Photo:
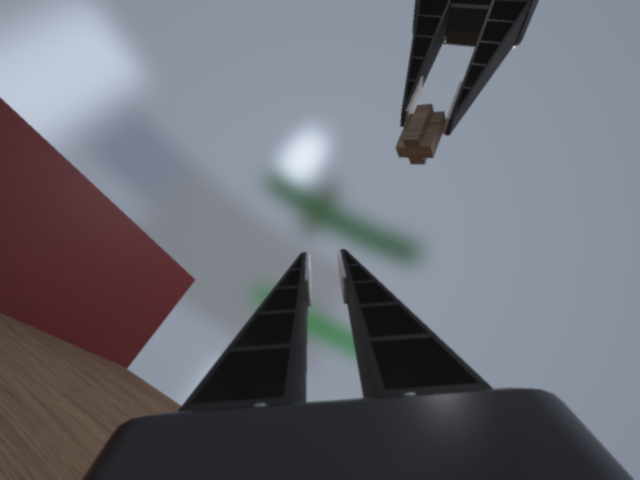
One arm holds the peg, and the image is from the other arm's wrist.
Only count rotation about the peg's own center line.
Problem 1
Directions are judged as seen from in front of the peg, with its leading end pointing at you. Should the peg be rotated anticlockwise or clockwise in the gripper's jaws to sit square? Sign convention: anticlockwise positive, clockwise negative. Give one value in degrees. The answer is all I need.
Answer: -18
